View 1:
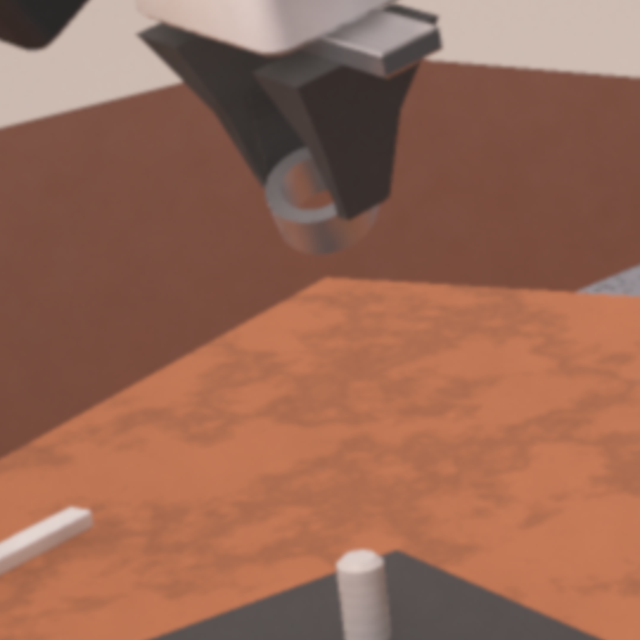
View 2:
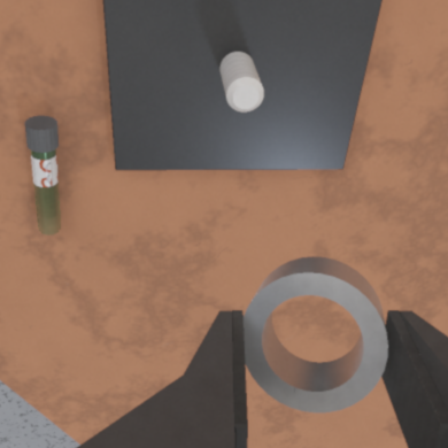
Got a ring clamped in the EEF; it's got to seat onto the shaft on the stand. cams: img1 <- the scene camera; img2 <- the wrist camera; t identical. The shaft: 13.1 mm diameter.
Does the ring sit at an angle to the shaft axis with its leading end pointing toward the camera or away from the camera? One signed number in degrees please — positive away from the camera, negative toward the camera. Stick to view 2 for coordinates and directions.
+33
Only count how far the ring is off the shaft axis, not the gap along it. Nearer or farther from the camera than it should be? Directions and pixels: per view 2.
farther
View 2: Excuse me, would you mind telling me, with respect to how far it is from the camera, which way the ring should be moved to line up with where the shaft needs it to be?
Nearer the camera
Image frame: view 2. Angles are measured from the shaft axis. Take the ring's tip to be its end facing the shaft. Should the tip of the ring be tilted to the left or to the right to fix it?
The tip should be tilted to the left.
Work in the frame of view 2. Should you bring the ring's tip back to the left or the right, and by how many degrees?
The left, 10°
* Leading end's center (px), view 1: (328, 216)
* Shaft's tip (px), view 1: (359, 556)
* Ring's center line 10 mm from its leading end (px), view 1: (318, 190)
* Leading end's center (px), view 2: (316, 319)
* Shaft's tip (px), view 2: (246, 97)
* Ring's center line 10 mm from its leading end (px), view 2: (312, 338)
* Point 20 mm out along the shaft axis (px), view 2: (254, 125)
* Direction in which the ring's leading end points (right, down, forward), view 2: [0.23, -0.14, 0.96]
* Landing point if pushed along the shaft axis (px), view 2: (250, 108)
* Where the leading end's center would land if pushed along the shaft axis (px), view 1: (366, 550)
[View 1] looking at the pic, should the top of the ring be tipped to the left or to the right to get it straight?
right
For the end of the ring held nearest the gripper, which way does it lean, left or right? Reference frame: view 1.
left
